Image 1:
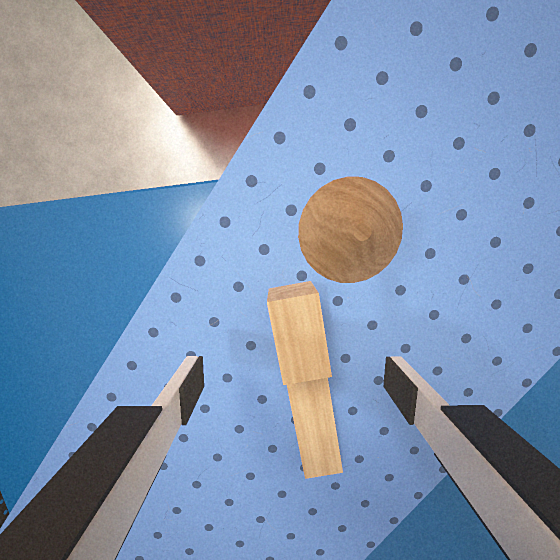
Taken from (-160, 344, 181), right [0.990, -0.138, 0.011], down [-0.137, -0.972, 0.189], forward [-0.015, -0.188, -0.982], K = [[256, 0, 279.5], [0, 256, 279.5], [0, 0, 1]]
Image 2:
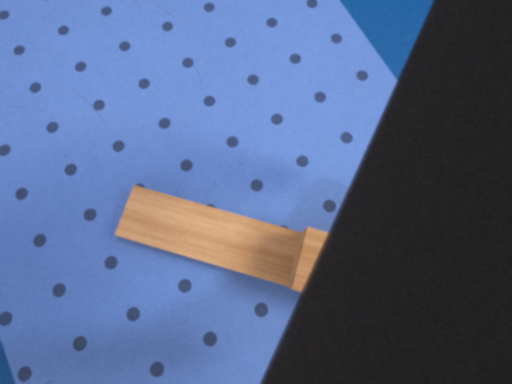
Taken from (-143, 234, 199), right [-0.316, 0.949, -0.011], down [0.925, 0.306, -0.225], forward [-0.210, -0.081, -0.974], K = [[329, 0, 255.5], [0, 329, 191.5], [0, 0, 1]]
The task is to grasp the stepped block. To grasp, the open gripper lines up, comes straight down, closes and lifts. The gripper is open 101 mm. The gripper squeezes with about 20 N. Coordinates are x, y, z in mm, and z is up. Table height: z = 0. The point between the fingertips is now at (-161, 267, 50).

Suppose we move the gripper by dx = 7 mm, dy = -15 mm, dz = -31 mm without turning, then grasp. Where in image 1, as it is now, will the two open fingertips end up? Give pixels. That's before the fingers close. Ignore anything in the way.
(230, 366) and (376, 366)

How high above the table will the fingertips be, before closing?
20 mm

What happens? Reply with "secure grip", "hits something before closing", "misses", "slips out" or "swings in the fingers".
secure grip

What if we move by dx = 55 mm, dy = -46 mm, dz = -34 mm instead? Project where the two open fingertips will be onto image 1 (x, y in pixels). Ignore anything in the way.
(304, 393) and (443, 393)

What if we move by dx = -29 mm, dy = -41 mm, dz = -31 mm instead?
(186, 405) and (328, 404)
